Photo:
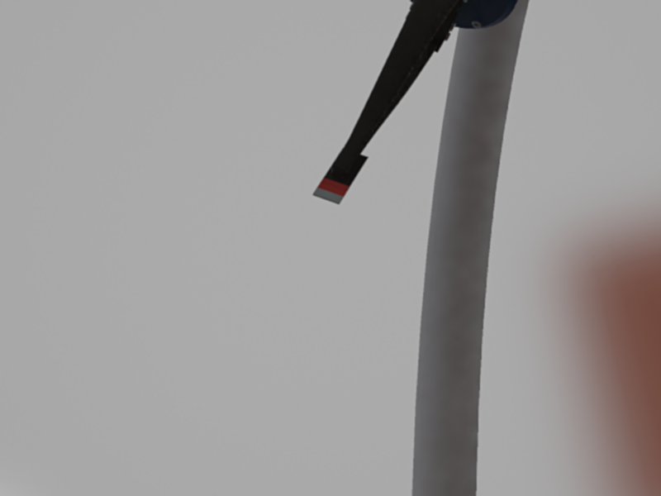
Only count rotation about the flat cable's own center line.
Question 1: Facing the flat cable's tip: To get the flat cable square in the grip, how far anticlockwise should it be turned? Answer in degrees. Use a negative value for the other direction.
-18

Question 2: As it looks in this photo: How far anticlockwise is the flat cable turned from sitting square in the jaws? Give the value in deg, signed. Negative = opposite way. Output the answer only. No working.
18

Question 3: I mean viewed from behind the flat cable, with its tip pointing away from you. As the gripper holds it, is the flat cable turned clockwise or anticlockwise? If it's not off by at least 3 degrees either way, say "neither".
Clockwise
